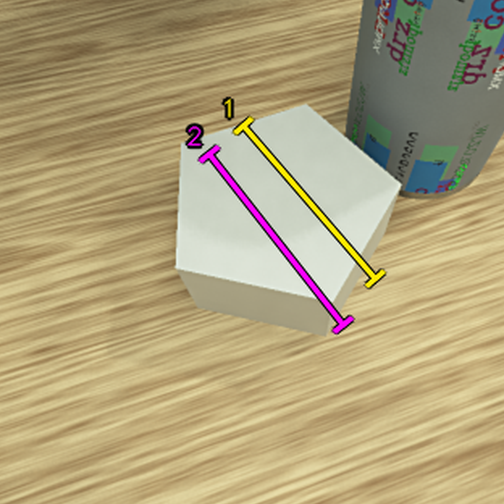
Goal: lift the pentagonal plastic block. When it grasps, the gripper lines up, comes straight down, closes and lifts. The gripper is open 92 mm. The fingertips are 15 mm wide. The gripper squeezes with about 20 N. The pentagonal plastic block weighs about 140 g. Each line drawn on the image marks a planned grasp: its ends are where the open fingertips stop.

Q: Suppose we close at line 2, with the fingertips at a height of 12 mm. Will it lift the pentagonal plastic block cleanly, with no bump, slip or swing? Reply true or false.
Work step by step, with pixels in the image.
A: Open fingertips: (209, 154) and (343, 324)
Way in: clear.
The fingers overlap it by 25 mm from their tips.
Width at the pads: 78 mm
Once gripped, the pads press on it about 5° from head-on.
Weight: about 140 g
Center of mass: (281, 220), 6 mm horizontally from the middle of where it's gripped
The pads can hold that.
Answer: true
